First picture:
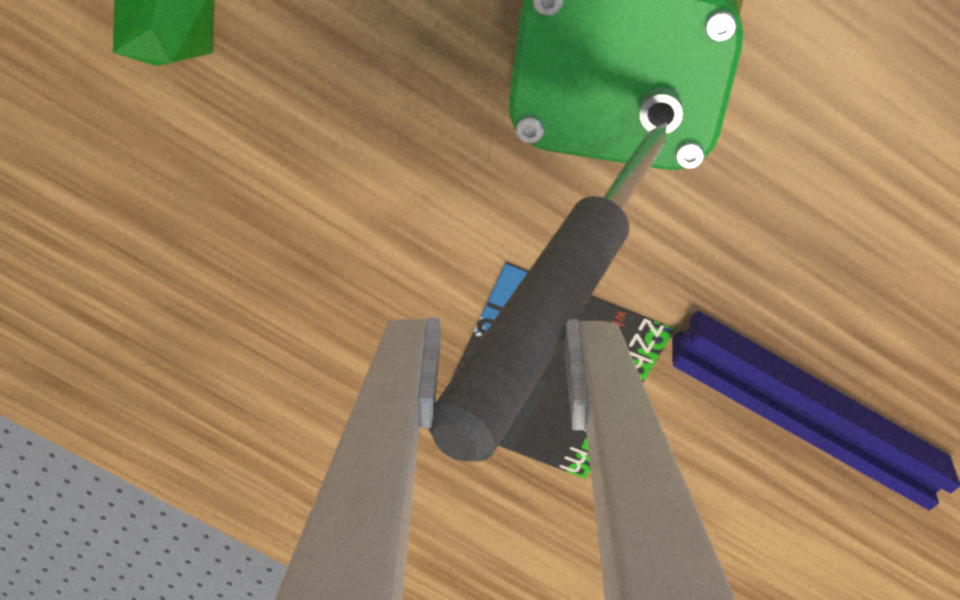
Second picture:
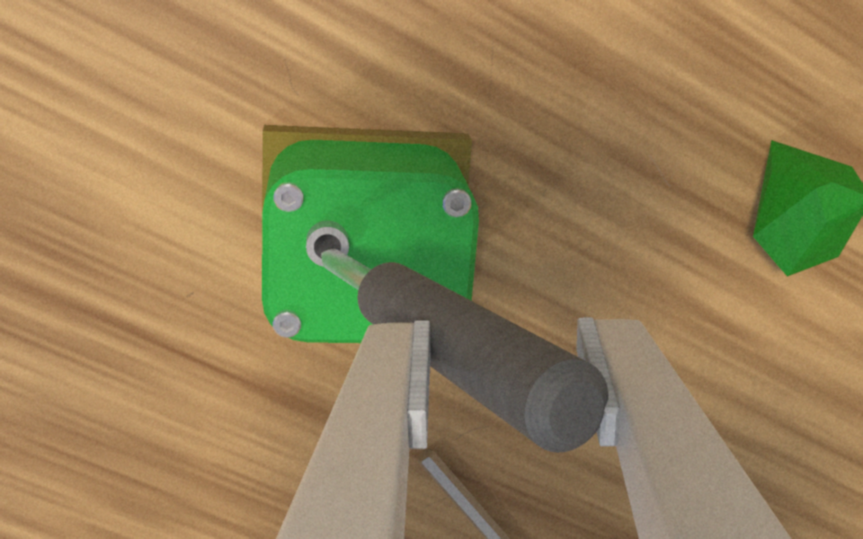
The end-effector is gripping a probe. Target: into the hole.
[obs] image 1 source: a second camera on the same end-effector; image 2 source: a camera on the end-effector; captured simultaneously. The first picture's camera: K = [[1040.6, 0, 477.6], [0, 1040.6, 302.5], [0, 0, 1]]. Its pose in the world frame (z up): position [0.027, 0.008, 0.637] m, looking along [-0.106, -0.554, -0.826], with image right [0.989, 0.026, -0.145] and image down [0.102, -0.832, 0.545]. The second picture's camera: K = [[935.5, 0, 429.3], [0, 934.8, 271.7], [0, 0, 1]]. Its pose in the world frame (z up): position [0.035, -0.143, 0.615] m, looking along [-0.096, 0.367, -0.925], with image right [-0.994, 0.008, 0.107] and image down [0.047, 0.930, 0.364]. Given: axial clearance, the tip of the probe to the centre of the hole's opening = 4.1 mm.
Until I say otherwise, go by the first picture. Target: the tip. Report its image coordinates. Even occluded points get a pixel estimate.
[665, 123]
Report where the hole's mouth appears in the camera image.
[661, 114]
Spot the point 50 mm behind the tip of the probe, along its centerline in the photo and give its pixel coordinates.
[572, 263]
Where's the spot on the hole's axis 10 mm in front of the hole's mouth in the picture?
[661, 134]
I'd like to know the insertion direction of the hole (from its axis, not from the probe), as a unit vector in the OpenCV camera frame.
[0.15, -0.55, 0.83]
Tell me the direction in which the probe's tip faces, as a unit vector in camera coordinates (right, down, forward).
[0.44, -0.60, 0.67]
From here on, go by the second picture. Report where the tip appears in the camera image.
[322, 253]
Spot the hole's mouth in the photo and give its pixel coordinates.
[327, 247]
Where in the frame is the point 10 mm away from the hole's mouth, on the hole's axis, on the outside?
[327, 264]
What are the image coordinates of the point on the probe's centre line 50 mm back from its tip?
[419, 314]
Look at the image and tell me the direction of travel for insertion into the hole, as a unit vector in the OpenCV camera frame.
[-0.11, -0.36, 0.93]
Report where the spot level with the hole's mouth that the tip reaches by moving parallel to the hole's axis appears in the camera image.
[322, 246]
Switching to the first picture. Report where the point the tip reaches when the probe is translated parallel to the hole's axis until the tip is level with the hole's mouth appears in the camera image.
[665, 115]
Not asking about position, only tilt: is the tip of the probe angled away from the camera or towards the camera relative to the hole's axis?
towards
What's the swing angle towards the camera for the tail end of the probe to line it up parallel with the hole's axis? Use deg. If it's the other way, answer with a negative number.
6
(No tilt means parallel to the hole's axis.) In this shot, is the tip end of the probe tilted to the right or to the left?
It's tilted to the right.
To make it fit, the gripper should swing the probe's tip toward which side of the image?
Left
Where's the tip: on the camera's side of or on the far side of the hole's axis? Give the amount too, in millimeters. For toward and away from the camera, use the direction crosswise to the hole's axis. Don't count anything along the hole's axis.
far side, 0.3 mm
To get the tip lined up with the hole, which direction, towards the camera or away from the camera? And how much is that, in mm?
towards, 0.3 mm
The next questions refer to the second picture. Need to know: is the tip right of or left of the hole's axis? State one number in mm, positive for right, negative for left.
-1.0
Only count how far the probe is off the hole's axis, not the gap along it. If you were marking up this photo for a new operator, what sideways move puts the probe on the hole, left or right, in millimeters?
Right, 1.0 mm
